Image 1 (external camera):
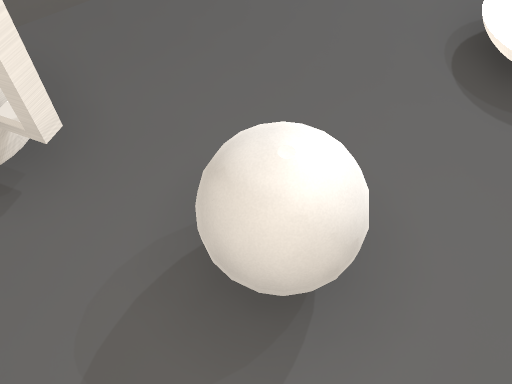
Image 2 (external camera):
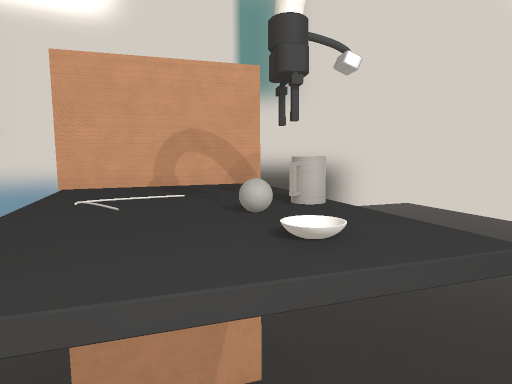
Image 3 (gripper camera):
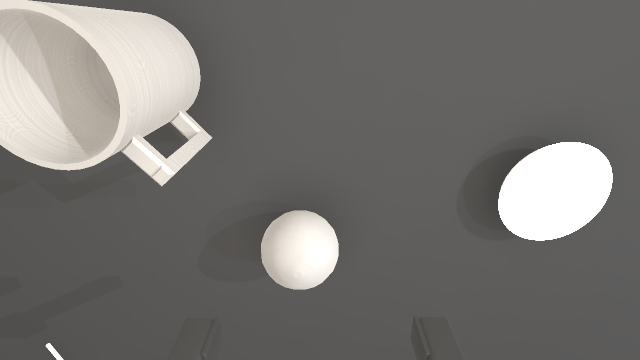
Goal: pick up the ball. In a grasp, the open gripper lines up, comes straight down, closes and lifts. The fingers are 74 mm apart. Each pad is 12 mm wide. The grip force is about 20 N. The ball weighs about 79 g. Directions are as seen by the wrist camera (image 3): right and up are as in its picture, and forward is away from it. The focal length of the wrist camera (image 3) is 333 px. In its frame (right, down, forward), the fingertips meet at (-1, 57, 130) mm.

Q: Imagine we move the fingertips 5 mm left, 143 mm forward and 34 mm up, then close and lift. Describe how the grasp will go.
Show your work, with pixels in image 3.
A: Open fingertips: (267, 208) and (357, 207)
Their height above the table: 18 mm
Way in: clear.
The fingers overlap it by 33 mm from their tips.
They only catch its edge, so the first finger pushes it aside.
Answer: A finger catches its edge, and pushes it aside.
